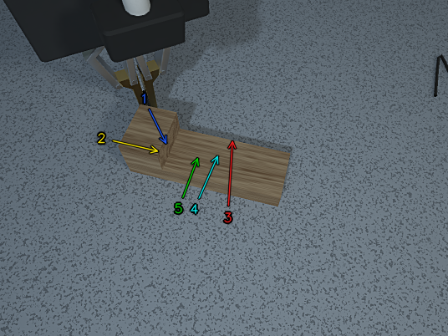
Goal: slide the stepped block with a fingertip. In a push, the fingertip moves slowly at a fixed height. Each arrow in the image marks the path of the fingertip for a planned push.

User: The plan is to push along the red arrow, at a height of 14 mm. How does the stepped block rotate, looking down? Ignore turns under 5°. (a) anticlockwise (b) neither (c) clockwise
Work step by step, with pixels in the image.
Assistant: The push goes from (228, 205) to (232, 141).
In the image, it goes mostly up.
The center of mass is at (195, 156).
The push's line passes right of the center of mass.
Pushing up, right of the center of mass, turns it counterclockwise.
Answer: a
